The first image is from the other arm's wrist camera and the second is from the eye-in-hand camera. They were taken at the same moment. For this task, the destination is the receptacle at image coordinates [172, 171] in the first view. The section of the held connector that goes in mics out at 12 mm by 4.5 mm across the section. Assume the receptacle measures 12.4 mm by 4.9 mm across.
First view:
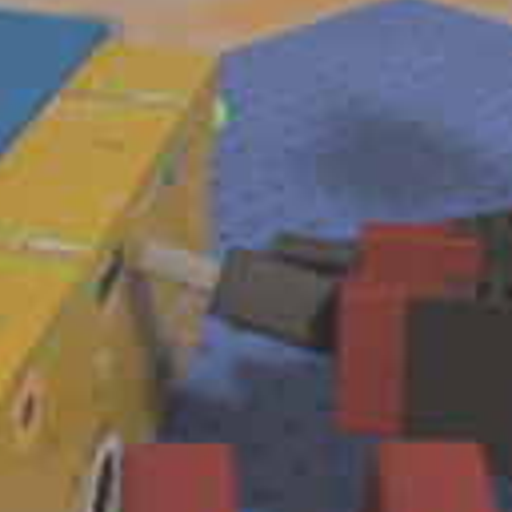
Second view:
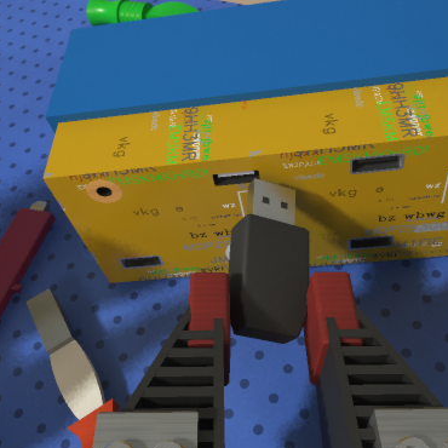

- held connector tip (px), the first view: (149, 257)
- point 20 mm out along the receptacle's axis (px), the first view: (296, 188)
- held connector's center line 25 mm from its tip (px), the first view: (313, 313)
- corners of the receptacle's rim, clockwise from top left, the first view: (182, 142), (180, 170), (162, 201), (163, 172)
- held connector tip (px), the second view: (271, 187)
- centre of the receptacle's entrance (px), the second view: (376, 163)
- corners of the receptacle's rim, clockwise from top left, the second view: (352, 160), (402, 154), (400, 167), (352, 172)
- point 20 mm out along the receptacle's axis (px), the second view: (391, 227)
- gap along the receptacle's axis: 3.2 mm
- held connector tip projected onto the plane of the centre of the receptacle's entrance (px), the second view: (271, 178)
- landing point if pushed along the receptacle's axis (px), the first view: (127, 253)
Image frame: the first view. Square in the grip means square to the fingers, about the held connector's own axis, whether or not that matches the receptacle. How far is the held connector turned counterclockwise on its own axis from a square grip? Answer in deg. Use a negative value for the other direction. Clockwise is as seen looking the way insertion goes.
-22
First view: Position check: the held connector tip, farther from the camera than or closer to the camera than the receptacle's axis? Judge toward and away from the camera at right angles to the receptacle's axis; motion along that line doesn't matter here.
closer
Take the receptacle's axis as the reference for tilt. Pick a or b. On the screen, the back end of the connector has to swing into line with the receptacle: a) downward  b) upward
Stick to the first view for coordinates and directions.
b
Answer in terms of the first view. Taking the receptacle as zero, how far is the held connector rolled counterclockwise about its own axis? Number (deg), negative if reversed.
-33
